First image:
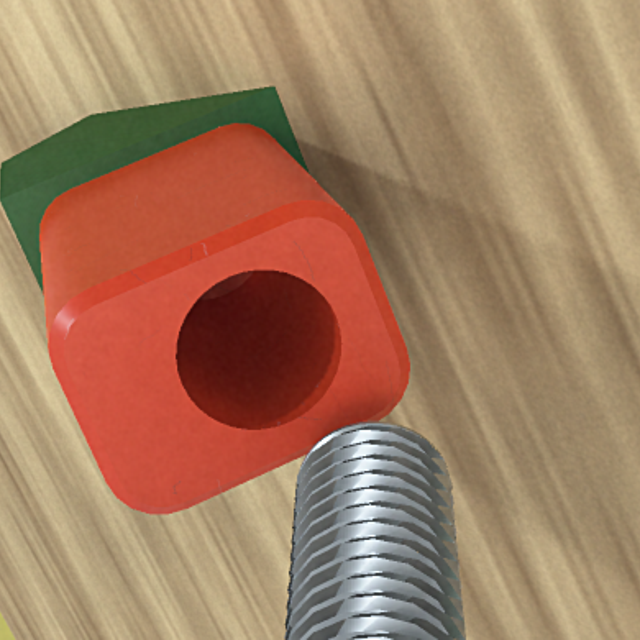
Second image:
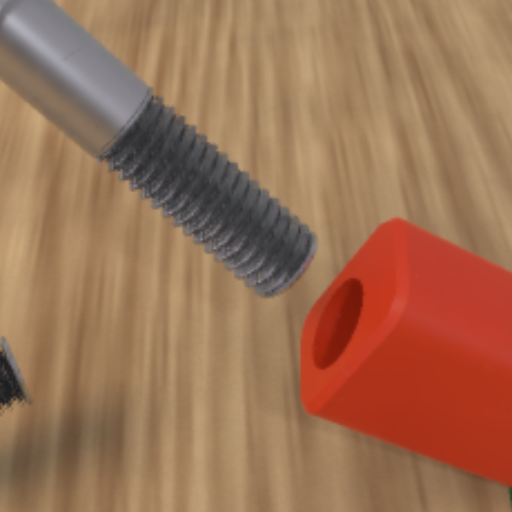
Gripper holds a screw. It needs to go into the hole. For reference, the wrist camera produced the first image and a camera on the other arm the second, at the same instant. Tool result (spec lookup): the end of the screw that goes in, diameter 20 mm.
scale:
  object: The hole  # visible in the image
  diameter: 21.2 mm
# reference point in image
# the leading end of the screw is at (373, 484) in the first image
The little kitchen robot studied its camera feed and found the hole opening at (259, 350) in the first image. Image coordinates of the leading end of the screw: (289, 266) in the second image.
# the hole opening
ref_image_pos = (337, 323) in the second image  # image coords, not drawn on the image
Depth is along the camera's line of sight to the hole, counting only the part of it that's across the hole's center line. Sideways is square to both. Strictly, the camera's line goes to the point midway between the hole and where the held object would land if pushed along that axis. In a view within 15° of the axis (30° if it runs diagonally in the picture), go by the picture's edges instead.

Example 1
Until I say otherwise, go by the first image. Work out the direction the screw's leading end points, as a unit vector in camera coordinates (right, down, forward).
[-0.02, -0.39, 0.92]
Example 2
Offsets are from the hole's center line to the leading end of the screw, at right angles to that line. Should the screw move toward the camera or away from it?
toward
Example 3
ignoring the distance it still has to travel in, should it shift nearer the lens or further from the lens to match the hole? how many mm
nearer the lens, 19.8 mm
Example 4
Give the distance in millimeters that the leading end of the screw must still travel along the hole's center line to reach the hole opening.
8.9 mm
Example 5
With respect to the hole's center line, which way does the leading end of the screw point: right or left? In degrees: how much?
16 degrees right
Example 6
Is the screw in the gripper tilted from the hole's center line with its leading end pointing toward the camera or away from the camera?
Toward
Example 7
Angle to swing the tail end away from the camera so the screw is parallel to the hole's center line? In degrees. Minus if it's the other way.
-4
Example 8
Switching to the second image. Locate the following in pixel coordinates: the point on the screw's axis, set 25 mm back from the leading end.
(210, 198)
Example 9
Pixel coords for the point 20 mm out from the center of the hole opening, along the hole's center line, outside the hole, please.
(255, 288)
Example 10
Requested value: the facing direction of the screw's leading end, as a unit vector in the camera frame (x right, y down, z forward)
[0.65, 0.57, 0.50]
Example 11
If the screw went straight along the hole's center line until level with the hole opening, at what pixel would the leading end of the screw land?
(322, 280)
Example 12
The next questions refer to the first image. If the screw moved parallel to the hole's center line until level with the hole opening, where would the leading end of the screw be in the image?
(358, 458)
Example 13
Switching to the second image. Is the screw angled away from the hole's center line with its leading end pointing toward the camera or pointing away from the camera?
Away
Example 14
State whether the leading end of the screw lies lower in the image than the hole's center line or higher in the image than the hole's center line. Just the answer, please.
Higher
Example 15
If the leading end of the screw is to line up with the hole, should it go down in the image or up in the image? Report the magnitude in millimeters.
7.4 mm down
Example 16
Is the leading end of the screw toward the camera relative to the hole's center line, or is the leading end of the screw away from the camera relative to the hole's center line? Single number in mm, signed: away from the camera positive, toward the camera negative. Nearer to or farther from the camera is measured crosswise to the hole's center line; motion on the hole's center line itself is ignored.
18.8
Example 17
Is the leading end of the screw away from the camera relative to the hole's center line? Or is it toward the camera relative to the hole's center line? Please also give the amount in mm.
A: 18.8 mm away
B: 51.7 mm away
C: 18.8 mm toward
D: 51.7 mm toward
A
